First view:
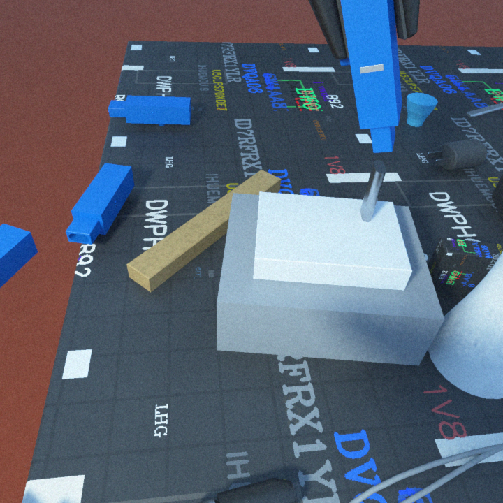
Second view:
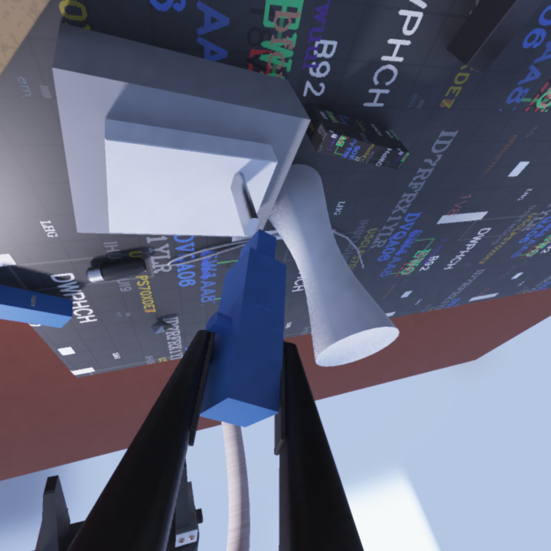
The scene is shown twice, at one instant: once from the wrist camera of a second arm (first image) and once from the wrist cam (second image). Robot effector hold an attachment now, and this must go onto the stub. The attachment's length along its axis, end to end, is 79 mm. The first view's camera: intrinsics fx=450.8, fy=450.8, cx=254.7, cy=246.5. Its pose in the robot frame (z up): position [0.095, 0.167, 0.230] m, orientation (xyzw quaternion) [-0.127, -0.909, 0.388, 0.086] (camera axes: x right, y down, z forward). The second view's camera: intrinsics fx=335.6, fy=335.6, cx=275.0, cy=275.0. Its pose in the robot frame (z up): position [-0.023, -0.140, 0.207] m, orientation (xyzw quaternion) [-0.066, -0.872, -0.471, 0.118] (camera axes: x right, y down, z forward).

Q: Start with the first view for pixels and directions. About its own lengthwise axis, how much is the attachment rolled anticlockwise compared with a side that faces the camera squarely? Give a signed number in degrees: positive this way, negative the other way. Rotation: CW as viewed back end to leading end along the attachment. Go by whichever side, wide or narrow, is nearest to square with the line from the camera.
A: -10
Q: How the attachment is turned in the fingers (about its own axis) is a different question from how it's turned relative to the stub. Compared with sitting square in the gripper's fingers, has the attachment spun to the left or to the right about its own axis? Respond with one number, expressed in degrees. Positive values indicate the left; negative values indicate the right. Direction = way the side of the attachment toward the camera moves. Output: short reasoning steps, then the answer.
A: Across its leading end, its midline runs from [375, 144] to [394, 142]
Square in the fingers, that would run from [375, 146] to [393, 140]
So it's rolled about 23° to the left
Final answer: 23
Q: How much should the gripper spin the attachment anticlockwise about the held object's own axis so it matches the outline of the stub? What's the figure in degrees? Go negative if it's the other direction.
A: 15
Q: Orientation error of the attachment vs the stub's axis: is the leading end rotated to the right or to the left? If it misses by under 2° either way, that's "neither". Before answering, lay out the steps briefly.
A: Leading end at [384, 143]
50 mm back along its center line: [373, 51]
If it were straight, that would be at [412, 47]
The difference has a component of 35.9 px to the left
At about 2.2 px/mm, that's 35.9 / 2.2 = 16.3 mm
Its back end leans asin(16.3 / 50) = 19° that way, so its leading end points to the right
Final answer: Right
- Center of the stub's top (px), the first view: [379, 166]
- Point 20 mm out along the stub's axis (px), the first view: [389, 134]
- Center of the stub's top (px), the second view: [251, 227]
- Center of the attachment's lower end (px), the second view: [258, 243]
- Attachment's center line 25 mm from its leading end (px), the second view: [253, 284]
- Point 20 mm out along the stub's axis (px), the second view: [261, 258]
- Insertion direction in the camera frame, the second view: [-0.27, -0.81, 0.53]
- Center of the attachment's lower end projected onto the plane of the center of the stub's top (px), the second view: [252, 224]
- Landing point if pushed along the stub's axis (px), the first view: [378, 164]
